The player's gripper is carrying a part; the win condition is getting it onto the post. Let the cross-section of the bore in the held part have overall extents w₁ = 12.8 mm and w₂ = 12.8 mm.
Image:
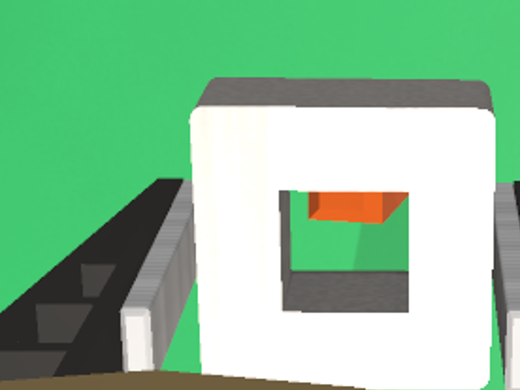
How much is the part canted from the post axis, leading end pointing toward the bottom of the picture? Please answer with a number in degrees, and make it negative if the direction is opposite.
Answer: -5
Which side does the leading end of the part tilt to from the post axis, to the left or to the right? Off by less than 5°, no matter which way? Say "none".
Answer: left
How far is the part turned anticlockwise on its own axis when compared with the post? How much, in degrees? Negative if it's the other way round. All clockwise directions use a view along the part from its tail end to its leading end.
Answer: 0
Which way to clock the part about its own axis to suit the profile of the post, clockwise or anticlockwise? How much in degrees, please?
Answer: 0°
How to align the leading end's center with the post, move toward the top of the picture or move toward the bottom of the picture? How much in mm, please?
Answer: 1.0 mm up
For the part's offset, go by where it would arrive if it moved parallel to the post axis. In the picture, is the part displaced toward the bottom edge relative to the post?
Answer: Yes
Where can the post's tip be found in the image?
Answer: (341, 187)
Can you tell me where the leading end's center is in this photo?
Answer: (349, 214)
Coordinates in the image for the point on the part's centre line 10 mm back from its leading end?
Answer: (345, 243)
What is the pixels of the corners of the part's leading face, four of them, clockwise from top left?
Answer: (205, 76), (490, 79), (484, 342), (216, 341)
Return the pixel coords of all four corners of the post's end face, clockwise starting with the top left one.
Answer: (319, 164), (363, 166), (363, 210), (319, 208)
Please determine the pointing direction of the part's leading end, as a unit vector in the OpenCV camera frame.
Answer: [-0.02, -0.37, 0.93]
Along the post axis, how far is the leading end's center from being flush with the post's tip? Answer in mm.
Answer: 8.7 mm
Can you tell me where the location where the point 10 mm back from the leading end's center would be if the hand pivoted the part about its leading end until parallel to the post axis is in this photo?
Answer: (327, 235)
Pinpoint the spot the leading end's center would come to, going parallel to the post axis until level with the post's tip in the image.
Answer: (367, 197)
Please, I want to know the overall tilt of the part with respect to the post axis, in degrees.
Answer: 11
